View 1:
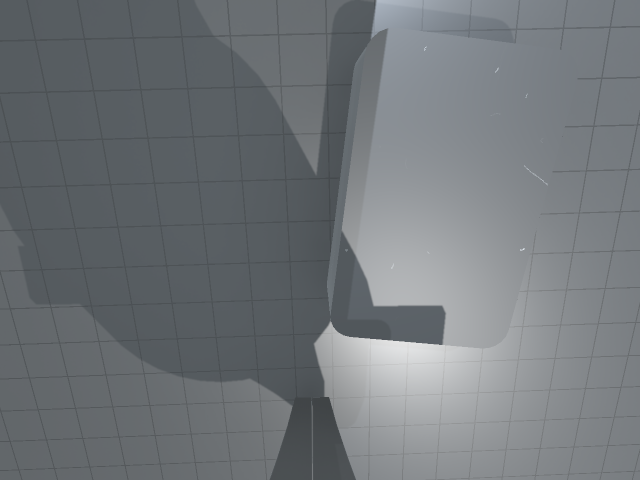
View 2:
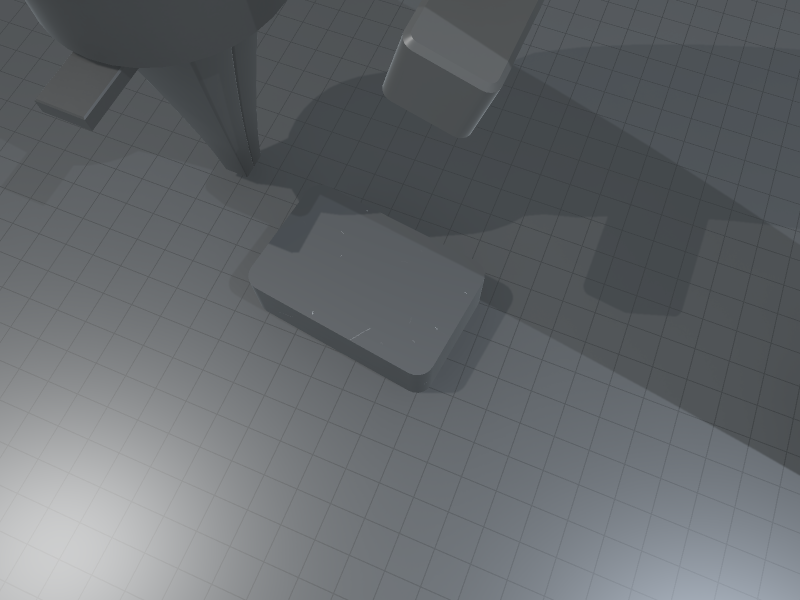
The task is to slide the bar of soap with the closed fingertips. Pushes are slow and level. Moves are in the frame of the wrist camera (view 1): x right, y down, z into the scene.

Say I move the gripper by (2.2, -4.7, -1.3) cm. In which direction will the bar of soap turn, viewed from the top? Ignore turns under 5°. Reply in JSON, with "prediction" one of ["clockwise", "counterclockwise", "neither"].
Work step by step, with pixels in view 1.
The push goes from (312, 407) to (377, 284).
In view 1, it goes mostly up.
The center of mass is at (430, 199). Projected to the push's height, it's at (423, 195).
The push's line passes through the center of mass.
Pushing up, through the center of mass, slides it with almost no turn.
Answer: {"prediction": "neither"}

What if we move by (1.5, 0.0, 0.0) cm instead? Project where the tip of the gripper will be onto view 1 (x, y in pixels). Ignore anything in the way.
(353, 407)
